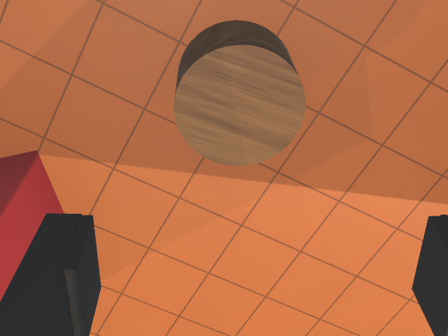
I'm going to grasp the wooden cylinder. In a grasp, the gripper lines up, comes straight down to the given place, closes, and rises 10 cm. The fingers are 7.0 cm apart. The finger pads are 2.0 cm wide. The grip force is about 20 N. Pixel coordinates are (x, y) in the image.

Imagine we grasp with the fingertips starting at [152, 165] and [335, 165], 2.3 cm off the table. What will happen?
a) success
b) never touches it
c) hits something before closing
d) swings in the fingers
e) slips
e
